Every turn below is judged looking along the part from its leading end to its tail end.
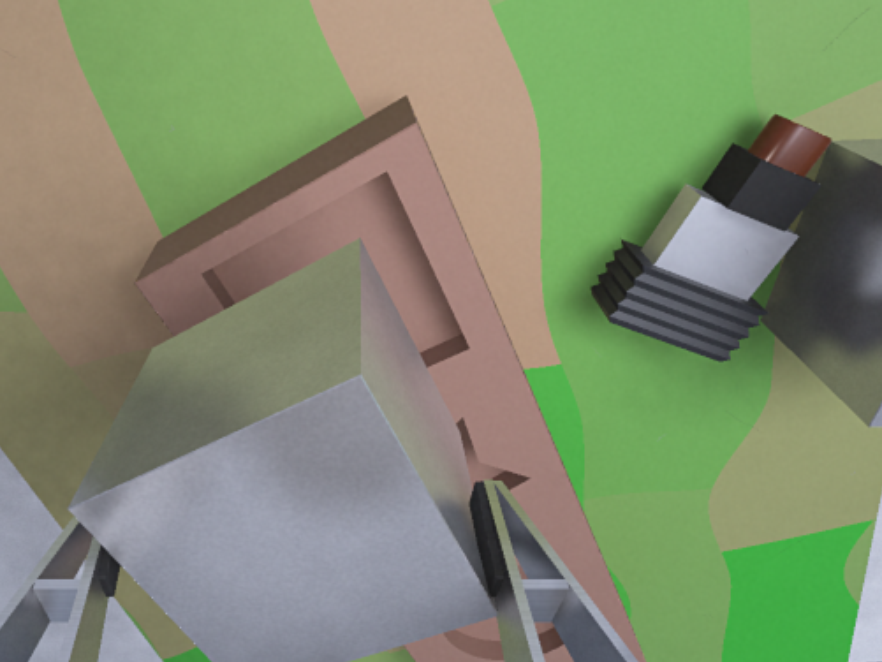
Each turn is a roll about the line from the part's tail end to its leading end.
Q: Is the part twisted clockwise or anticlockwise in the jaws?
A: clockwise
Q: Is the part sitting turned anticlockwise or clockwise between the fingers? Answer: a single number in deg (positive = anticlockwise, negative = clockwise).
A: -30
